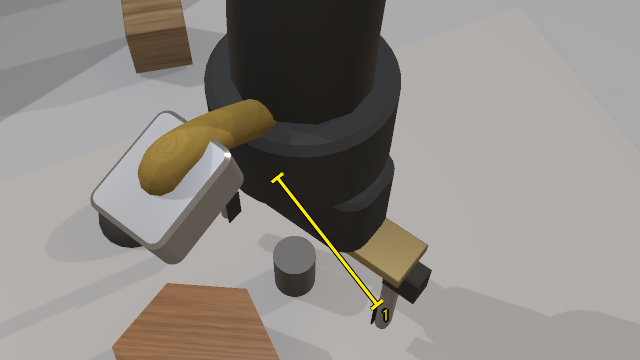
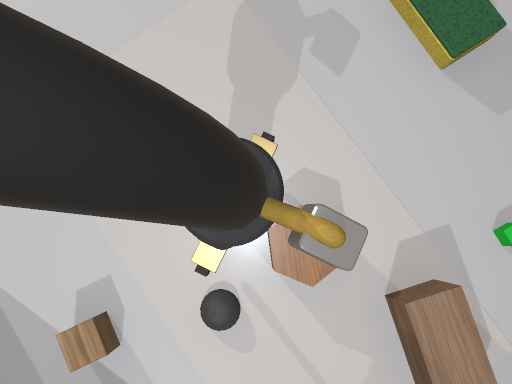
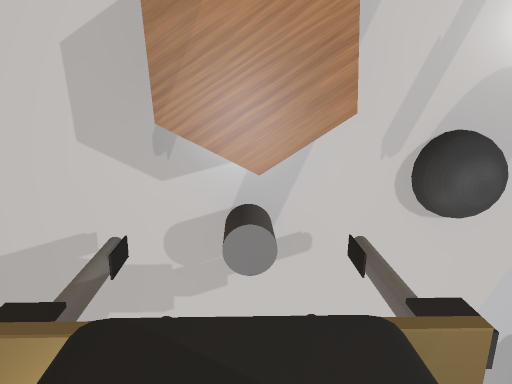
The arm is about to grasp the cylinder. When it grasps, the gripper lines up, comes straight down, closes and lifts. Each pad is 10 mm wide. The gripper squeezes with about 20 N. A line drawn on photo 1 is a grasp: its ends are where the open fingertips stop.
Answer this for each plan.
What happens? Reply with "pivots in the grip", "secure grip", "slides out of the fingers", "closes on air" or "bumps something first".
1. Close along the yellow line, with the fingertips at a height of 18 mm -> closes on air
